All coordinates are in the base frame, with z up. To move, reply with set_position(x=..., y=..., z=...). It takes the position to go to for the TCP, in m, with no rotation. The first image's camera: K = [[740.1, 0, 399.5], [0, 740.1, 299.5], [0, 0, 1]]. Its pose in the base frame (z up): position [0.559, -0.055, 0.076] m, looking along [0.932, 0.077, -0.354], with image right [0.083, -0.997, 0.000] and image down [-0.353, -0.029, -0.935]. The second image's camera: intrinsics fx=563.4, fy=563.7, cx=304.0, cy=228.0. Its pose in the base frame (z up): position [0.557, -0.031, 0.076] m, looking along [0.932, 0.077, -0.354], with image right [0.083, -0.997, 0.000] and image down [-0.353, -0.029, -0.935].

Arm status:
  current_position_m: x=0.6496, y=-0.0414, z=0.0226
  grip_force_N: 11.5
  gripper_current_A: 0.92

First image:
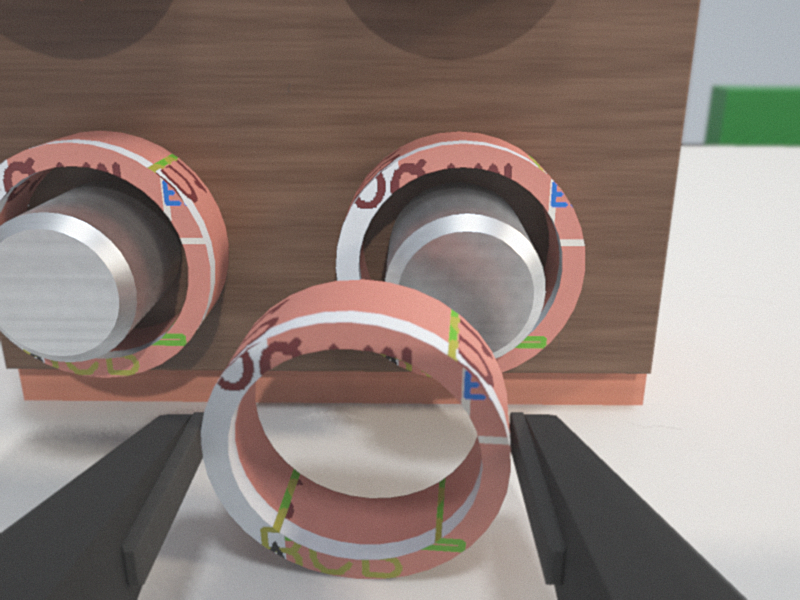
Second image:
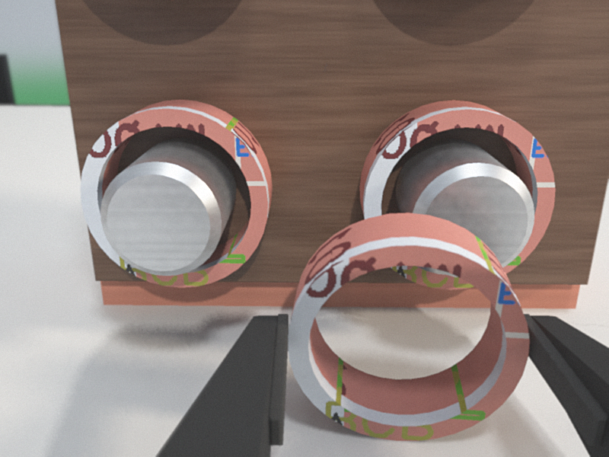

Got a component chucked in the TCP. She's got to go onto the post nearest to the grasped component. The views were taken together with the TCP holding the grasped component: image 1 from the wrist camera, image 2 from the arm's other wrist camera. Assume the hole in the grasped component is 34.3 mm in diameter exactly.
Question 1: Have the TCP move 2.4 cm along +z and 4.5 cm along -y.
set_position(x=0.6496, y=-0.0864, z=0.0466)
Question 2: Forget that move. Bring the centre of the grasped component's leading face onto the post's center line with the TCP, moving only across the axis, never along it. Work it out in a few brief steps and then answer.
Now at x=0.6496, y=-0.0414, z=0.0226
Move by x=0.0010, y=-0.0147, z=0.0152
x: 0.6496 + 0.0010 = 0.6506
y: -0.0414 - 0.0147 = -0.0561
z: 0.0226 + 0.0152 = 0.0378
=> set_position(x=0.6506, y=-0.0561, z=0.0378)
